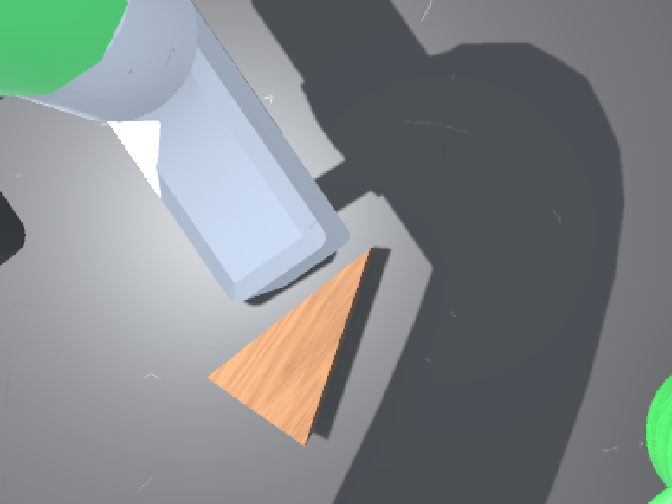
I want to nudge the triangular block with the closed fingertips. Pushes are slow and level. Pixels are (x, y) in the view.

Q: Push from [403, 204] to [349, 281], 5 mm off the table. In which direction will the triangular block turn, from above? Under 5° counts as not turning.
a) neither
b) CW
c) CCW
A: a
